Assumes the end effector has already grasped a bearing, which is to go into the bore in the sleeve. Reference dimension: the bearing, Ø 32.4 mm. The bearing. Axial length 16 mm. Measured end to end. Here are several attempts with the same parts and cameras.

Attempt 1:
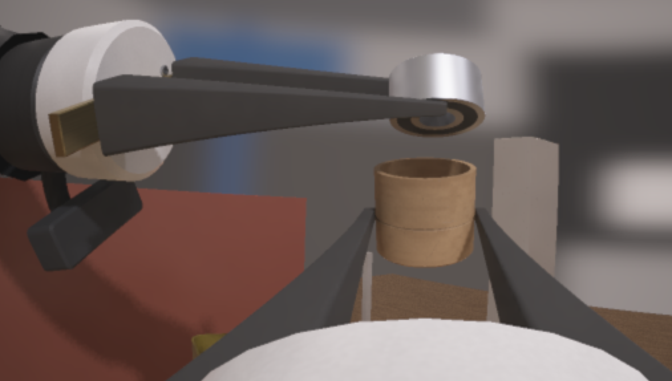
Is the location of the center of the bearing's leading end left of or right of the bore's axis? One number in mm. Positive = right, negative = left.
4

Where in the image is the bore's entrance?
[424, 167]

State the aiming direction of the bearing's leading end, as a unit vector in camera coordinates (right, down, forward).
[0.04, 0.95, -0.32]

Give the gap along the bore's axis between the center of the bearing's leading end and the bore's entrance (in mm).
19 mm

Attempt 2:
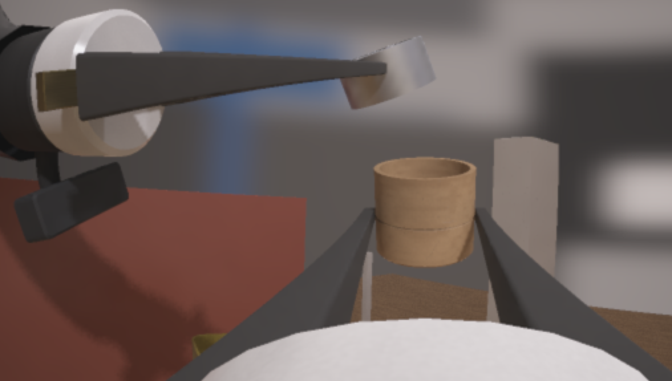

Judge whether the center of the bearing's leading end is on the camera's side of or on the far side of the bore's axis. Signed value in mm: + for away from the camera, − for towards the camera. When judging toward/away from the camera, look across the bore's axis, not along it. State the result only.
2

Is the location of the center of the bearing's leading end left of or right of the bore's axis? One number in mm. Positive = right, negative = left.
-11

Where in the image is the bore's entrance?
[424, 167]

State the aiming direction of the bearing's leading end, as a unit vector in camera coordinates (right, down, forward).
[0.33, 0.90, 0.28]

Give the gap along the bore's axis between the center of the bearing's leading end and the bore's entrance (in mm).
27 mm

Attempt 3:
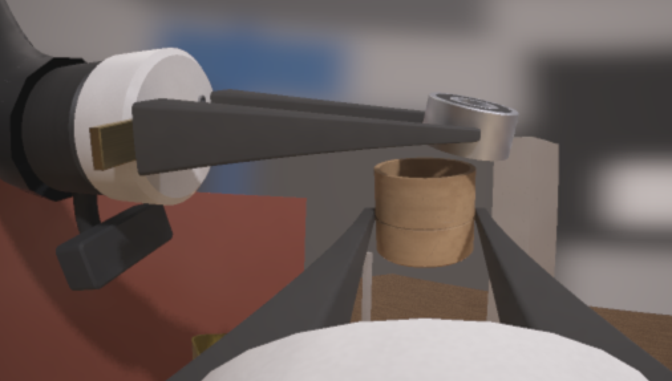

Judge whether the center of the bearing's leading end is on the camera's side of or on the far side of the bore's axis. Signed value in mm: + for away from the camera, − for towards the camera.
-1

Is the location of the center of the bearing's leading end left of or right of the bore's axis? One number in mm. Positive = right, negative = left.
14

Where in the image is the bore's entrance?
[424, 167]

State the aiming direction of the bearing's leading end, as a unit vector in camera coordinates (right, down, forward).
[-0.19, 0.94, 0.27]

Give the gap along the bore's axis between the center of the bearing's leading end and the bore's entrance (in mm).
8 mm

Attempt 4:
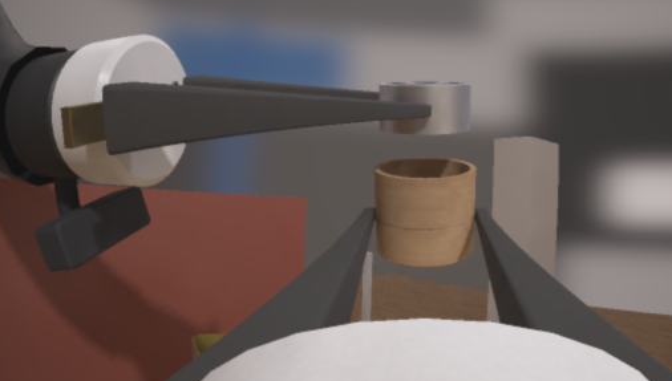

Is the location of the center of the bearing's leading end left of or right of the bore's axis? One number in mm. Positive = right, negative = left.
0

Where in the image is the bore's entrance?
[424, 167]

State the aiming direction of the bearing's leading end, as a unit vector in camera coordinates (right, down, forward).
[0.00, 0.98, 0.21]

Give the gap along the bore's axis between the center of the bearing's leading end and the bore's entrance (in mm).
14 mm
